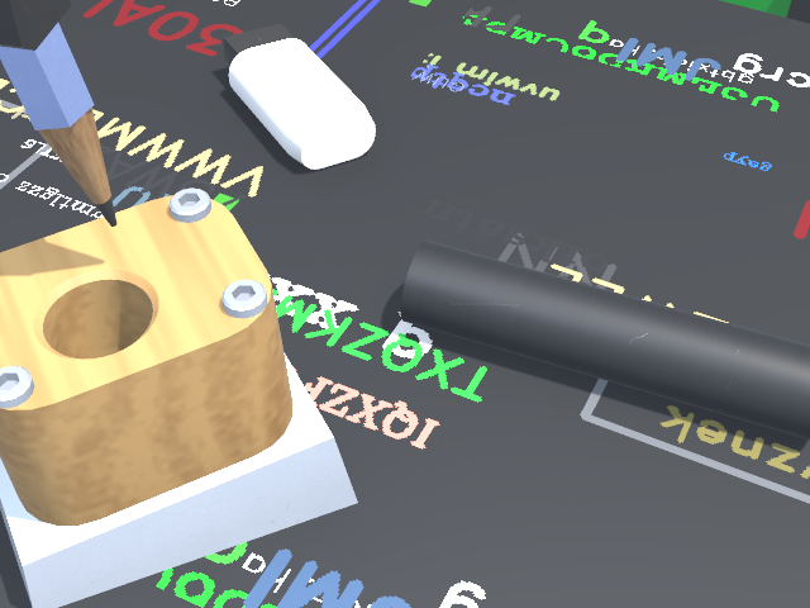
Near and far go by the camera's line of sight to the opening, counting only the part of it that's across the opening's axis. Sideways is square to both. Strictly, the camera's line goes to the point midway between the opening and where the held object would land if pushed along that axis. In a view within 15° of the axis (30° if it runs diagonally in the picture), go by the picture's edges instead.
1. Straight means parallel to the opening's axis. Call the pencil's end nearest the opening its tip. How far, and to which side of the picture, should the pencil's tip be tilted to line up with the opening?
7° to the left
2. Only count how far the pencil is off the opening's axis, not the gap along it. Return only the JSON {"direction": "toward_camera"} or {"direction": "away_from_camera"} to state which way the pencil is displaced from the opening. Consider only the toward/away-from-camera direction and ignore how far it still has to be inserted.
{"direction": "away_from_camera"}
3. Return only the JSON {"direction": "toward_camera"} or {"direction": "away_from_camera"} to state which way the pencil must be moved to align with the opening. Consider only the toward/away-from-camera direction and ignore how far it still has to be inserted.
{"direction": "toward_camera"}
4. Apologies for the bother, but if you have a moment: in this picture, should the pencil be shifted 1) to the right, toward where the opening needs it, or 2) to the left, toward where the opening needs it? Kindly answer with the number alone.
2
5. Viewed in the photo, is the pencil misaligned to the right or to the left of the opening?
Right
